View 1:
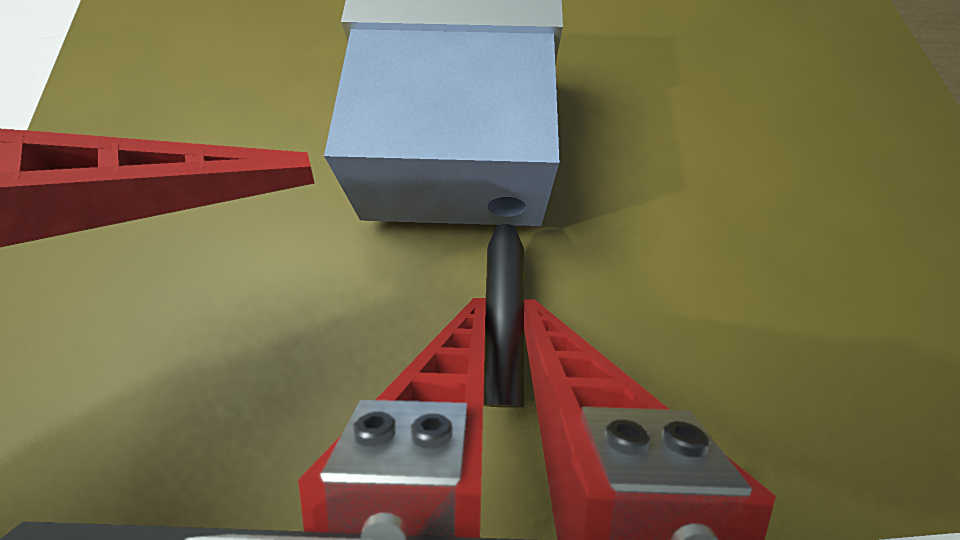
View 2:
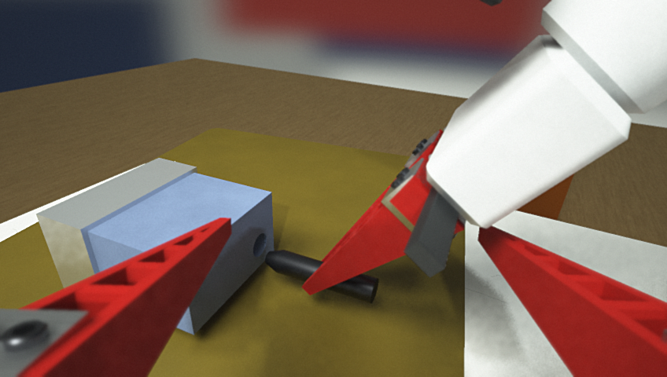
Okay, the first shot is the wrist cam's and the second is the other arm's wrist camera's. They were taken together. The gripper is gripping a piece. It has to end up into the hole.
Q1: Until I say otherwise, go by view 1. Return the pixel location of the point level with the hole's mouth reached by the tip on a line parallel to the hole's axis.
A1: (505, 216)
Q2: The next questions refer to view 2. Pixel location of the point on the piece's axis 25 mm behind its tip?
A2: (309, 270)
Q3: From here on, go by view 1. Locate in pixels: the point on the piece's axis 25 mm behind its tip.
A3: (504, 293)
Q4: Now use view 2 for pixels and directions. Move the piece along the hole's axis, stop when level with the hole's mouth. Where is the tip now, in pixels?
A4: (260, 254)
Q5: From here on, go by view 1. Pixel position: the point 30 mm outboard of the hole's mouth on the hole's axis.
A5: (505, 287)
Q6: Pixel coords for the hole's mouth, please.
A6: (506, 207)
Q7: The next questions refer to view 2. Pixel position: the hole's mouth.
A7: (260, 245)
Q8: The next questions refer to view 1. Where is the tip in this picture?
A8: (505, 228)
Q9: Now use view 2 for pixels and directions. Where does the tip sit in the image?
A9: (268, 257)
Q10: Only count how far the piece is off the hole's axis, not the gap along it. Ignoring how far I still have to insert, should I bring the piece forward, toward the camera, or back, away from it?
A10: I should bring it forward.
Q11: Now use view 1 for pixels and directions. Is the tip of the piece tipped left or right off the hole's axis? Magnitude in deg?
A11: 0°
